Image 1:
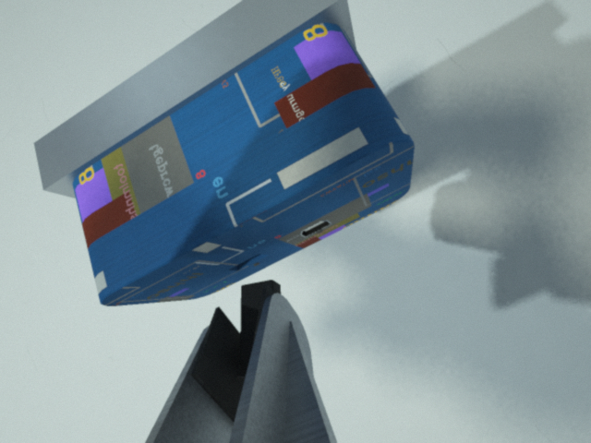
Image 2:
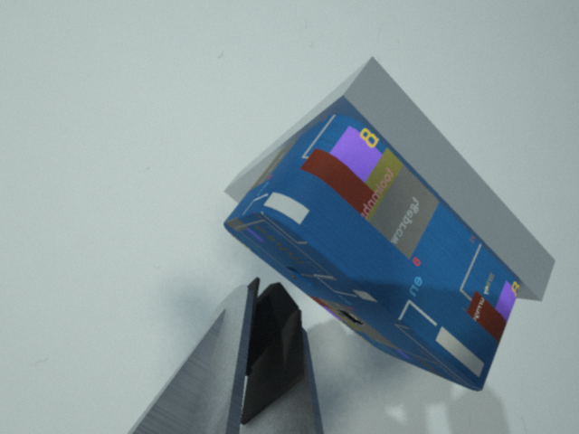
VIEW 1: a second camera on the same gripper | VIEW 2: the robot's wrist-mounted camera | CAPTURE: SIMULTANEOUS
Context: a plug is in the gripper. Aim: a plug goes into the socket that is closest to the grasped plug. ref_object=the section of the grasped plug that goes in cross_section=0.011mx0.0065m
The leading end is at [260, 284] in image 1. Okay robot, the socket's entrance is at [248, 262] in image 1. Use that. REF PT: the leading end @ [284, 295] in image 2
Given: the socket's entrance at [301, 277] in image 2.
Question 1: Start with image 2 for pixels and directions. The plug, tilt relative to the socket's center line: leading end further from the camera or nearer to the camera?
further

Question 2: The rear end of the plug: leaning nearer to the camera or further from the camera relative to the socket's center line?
nearer

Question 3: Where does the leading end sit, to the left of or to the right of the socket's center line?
left

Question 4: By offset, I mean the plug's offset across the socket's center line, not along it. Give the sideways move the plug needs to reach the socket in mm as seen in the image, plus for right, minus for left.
+1.3 mm

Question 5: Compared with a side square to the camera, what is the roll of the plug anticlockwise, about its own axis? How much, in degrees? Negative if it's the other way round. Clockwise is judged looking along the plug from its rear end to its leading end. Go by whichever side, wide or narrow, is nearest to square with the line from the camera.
-20.1

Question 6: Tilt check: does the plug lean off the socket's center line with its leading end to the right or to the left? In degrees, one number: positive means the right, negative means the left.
7.6

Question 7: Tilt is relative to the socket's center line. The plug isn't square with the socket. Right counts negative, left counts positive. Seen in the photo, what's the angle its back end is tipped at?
7.6°

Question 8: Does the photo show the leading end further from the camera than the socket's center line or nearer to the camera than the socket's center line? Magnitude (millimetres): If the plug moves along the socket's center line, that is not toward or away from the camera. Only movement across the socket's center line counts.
further, 3.0 mm
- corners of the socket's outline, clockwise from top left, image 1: [227, 270], [259, 253], [268, 255], [237, 270]
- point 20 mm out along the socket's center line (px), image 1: [272, 325]
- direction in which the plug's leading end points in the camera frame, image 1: [-0.07, -0.88, 0.48]
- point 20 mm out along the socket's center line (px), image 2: [265, 332]
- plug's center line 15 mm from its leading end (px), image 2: [254, 329]
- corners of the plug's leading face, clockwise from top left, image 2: [269, 283], [280, 281], [300, 307], [289, 309]
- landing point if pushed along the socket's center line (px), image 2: [297, 276]
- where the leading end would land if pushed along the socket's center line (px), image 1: [252, 263]

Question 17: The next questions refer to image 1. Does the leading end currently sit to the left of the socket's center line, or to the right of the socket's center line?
right

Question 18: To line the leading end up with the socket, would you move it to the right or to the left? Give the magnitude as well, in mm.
left, 1.2 mm
